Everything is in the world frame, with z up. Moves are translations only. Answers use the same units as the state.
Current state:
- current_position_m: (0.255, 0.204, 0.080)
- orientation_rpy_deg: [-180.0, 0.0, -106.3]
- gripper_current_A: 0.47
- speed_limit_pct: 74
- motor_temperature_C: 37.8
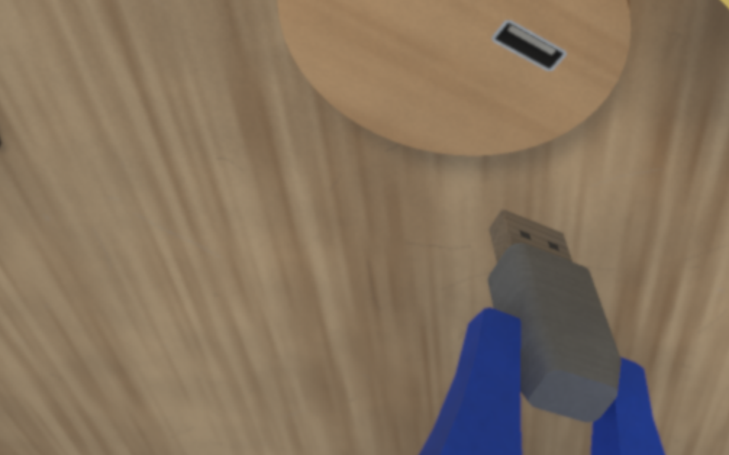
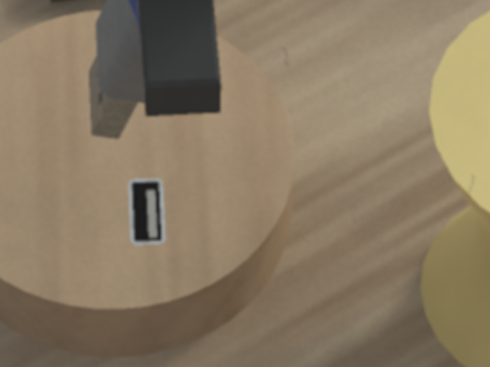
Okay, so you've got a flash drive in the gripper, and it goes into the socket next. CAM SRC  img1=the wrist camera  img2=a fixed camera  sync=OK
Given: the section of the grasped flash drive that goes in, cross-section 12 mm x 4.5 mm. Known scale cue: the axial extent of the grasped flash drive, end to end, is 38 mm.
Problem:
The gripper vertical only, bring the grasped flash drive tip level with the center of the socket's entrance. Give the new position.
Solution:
(0.255, 0.204, 0.042)
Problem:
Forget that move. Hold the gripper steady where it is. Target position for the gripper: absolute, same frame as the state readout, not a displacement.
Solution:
(0.255, 0.204, 0.080)
